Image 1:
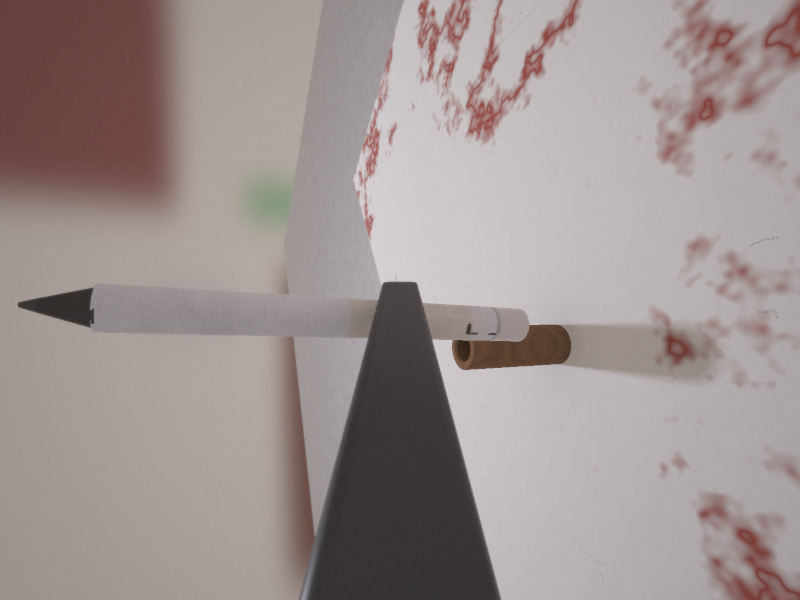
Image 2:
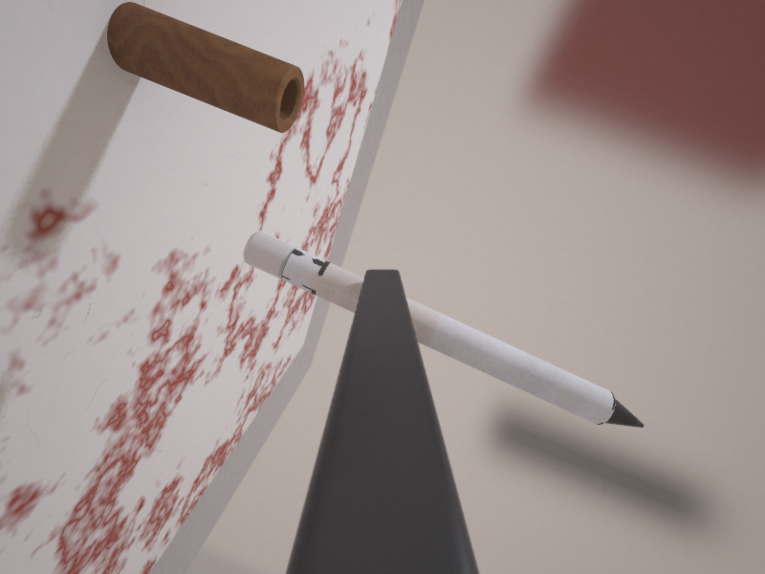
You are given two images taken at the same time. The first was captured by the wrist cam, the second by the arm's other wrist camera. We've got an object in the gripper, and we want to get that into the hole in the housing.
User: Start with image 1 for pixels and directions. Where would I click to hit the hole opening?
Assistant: (462, 348)
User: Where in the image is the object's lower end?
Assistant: (520, 325)
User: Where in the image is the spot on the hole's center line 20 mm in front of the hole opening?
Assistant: (415, 349)
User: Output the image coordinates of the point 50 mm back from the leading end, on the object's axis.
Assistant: (365, 318)
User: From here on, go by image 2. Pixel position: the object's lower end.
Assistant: (250, 245)
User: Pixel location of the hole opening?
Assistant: (290, 101)
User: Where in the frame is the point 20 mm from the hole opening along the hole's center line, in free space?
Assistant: (360, 128)
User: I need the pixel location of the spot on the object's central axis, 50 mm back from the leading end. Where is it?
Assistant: (414, 320)
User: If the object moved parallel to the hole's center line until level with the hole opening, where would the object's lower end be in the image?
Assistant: (242, 242)
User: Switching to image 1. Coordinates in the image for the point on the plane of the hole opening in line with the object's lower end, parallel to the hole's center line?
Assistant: (526, 324)
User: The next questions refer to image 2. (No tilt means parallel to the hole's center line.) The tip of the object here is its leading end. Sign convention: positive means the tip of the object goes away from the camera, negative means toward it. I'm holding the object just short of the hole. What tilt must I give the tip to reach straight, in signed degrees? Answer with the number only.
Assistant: 2
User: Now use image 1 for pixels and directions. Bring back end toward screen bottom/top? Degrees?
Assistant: Toward screen bottom, 3°
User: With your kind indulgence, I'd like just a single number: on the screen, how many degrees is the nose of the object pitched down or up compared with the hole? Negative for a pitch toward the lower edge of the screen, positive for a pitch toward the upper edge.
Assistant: -3°
